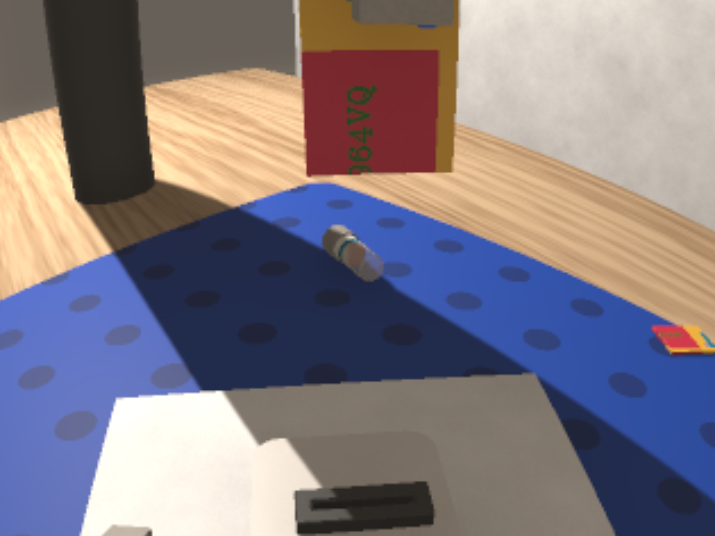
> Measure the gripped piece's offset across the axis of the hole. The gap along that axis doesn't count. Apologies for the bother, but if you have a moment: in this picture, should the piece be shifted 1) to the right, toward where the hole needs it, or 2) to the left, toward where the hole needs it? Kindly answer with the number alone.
2

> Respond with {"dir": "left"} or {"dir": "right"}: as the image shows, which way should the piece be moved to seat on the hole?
{"dir": "left"}

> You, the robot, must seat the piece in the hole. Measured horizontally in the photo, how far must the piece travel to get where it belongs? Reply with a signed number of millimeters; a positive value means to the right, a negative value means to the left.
-1.3 mm
